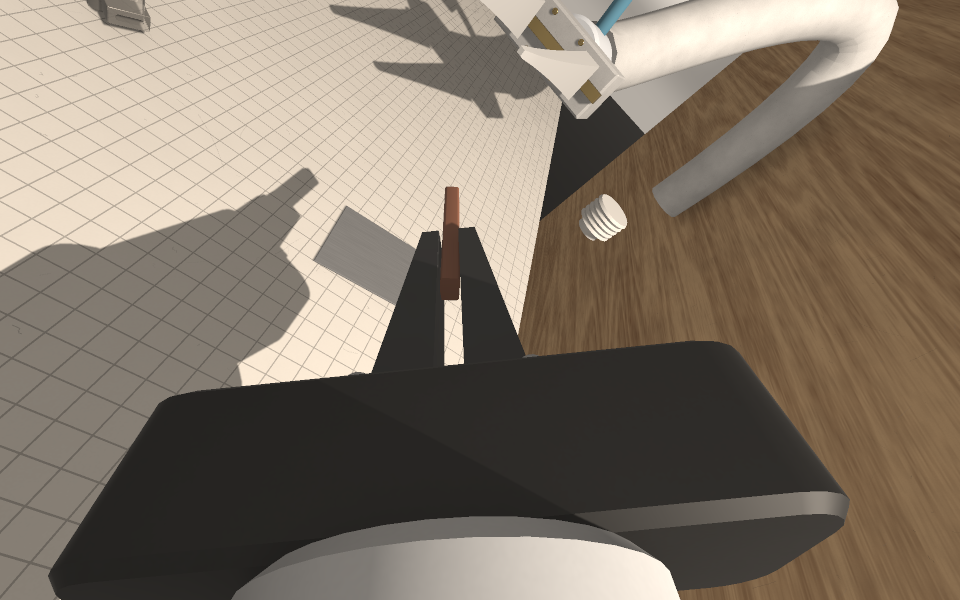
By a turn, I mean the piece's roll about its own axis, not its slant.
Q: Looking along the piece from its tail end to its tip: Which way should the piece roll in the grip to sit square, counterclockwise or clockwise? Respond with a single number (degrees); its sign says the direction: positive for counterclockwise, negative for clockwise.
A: 10
